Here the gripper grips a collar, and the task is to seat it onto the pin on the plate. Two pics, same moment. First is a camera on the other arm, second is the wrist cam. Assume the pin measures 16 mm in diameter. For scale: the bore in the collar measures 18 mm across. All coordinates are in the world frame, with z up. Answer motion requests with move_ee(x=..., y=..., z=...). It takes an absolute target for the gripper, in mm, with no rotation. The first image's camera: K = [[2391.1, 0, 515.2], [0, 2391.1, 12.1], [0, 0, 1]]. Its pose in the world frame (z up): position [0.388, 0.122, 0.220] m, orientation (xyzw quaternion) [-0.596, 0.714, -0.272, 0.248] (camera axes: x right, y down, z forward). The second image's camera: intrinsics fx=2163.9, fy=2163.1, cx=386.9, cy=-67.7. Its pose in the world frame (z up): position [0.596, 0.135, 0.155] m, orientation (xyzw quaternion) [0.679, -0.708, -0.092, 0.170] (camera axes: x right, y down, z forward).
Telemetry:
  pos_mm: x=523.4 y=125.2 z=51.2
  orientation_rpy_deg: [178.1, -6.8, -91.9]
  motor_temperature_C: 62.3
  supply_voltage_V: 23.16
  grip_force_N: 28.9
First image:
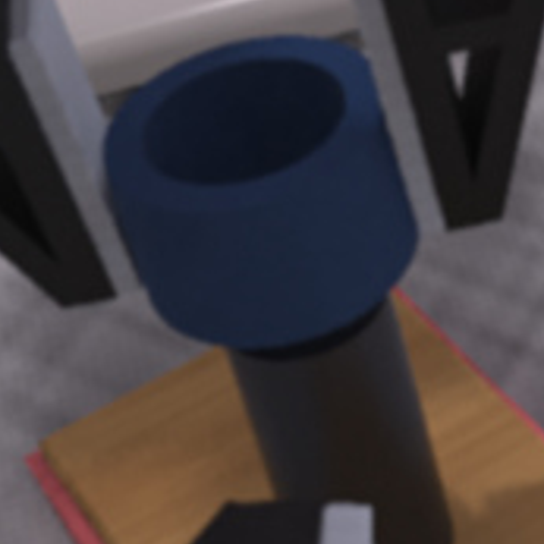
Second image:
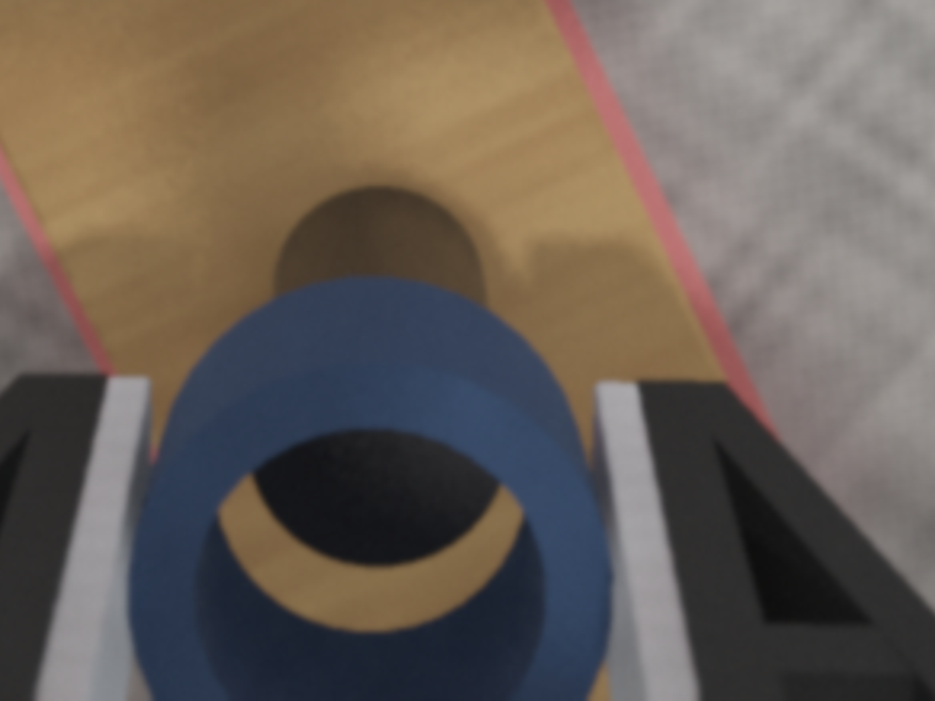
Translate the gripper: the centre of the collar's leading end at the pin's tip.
move_ee(x=522.3, y=124.2, z=45.6)
